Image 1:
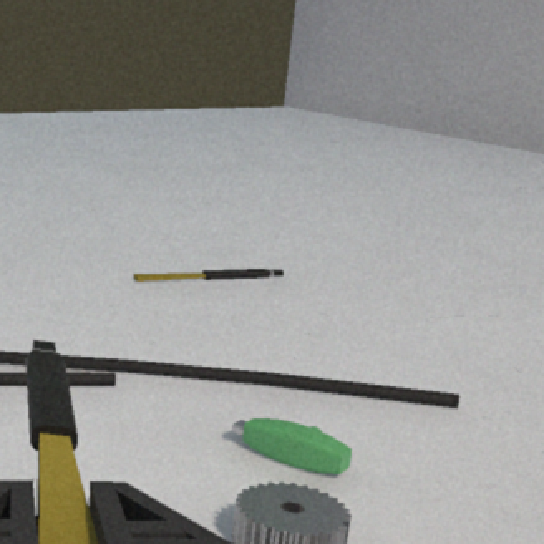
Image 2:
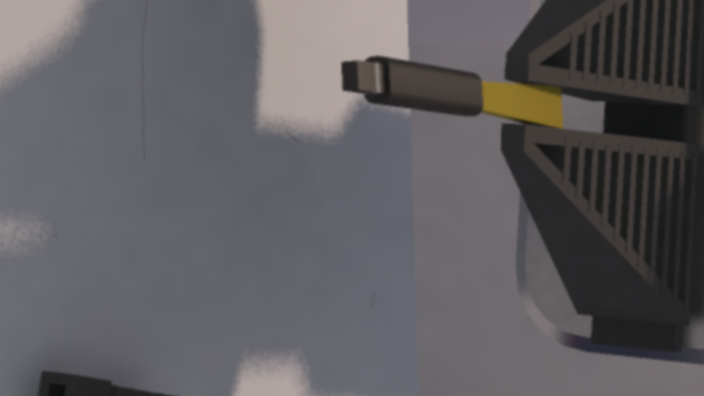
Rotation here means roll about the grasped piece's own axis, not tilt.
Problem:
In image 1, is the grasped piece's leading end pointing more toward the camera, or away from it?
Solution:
Away

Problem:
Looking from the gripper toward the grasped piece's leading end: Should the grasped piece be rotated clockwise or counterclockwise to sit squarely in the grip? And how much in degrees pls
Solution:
Counterclockwise, 7.2°
